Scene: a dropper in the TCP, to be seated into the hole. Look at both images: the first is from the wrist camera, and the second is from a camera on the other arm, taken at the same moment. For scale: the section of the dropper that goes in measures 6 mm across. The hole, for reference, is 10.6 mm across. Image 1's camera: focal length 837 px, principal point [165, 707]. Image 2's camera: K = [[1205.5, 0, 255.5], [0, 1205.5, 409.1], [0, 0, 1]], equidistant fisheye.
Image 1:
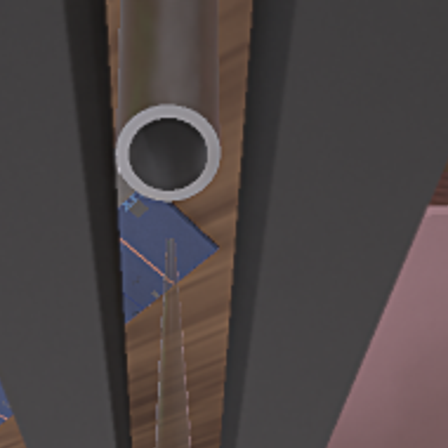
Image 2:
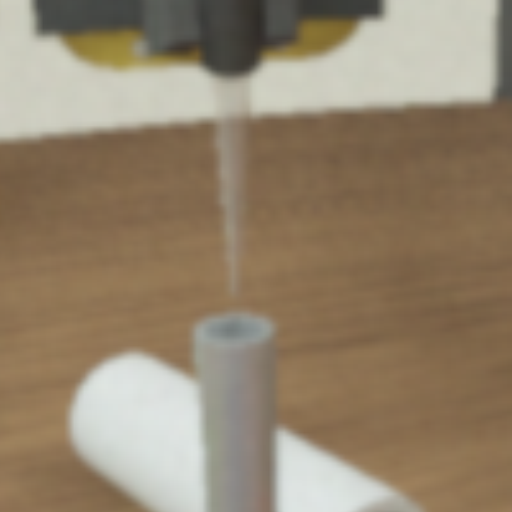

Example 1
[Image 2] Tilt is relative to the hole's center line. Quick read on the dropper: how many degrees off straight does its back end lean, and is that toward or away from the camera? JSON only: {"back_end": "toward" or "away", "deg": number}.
{"back_end": "toward", "deg": 10}
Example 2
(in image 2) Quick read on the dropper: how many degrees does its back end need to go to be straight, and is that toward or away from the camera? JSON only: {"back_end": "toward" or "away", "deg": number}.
{"back_end": "away", "deg": 10}
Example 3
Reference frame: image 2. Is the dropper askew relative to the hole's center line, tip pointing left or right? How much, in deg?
Left, 1 deg
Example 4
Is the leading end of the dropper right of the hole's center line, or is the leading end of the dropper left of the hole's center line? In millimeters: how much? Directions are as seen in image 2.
Right, 0.6 mm
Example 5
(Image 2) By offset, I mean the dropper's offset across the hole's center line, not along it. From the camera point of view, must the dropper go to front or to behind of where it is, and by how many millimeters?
To behind, 5.9 mm
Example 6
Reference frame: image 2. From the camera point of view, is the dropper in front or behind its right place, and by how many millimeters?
In front, 5.9 mm
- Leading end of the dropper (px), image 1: [170, 241]
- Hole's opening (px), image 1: [168, 155]
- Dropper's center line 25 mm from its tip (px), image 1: [172, 414]
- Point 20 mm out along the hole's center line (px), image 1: [167, 277]
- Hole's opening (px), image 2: [234, 329]
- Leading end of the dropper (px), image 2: [236, 297]
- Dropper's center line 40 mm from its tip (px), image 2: [231, 66]
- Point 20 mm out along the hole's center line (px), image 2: [229, 218]
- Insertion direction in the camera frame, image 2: [0.03, 0.90, 0.43]
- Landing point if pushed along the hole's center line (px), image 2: [238, 342]
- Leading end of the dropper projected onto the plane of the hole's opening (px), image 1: [170, 194]
